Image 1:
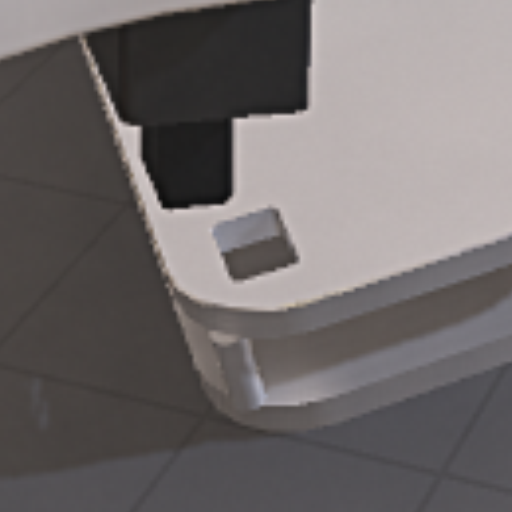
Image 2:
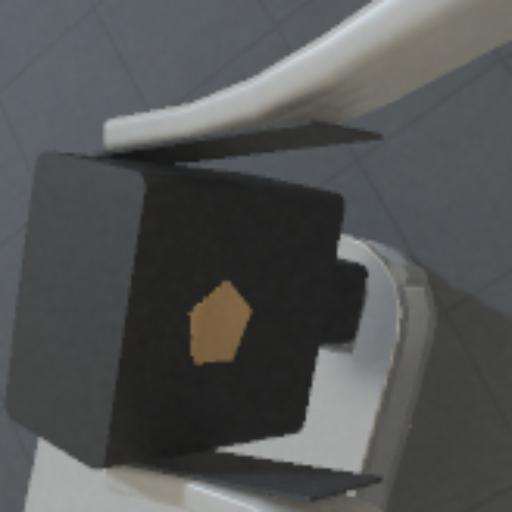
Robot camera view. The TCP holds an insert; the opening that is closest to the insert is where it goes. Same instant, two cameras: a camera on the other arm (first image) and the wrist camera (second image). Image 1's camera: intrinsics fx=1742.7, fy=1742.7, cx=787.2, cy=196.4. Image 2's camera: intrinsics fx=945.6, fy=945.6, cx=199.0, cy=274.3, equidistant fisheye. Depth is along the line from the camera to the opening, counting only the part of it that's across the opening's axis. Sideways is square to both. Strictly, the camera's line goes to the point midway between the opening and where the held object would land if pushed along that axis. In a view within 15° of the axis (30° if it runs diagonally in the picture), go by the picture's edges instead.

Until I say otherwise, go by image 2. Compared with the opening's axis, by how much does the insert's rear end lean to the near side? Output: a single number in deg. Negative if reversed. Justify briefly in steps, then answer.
If it were straight, the insert would be seen about 21° from end-on
It's seen about 36° from end-on
Its rear end leans 36 - 21 = 15° to the far side, so its tip points to the near side
=> -15
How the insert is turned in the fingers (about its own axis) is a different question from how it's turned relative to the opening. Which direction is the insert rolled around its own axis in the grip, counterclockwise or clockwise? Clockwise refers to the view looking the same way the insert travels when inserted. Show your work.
Across its tip, its midline runs from [335, 333] to [349, 263]
Square in the fingers, that would run from [342, 335] to [342, 262]
So it's rolled about 13° clockwise
=> Clockwise
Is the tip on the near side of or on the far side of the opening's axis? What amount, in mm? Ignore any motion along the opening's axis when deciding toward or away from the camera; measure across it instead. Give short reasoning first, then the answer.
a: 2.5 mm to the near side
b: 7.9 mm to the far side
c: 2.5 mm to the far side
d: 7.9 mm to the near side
Image 2: tip at [342, 298], opening at [337, 315]
Image 1: tip at [186, 184], opening at [254, 243]
Let g be the gap along the axis, d the offset away from image 2's camera, and s the offset downward in image 2
s ≈ -3.2 mm
In image 2 it looks -0.8 mm out along the axis: 0.37 g + 0.93 d + 0.02 s = -0.8
In image 1 it looks 10.4 mm out along the axis: 0.77 g + 0.18 d + 0.61 s = 10.4
Solving: g = 17.9 mm, d = -7.9 mm
=> d
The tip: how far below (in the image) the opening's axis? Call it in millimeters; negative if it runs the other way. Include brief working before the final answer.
Tip at [342, 298], opening at [337, 315]
Gap along the axis ≈ 18.0 mm
Pushed straight in, it lands at [375, 301]
Its miss has a component of 16.3 px toward the top of the picture
Scale that way ≈ 5.08 px/mm
Offset = 16.3 / 5.08 = 3.2 mm
=> -3.2
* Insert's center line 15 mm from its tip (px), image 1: [186, 88]
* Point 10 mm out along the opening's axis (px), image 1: [240, 193]
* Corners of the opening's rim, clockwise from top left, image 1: [209, 225], [276, 205], [301, 262], [232, 284]
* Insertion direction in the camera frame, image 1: [0.01, 0.76, 0.65]
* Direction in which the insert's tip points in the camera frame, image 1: [-0.16, 0.87, 0.47]
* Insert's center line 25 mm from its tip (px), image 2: [248, 301]
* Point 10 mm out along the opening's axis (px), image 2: [318, 315]
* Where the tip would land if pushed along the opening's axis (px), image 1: [215, 278]
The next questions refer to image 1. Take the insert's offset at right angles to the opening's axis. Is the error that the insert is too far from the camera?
No
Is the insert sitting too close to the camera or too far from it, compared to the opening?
Too close
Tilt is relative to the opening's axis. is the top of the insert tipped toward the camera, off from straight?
no
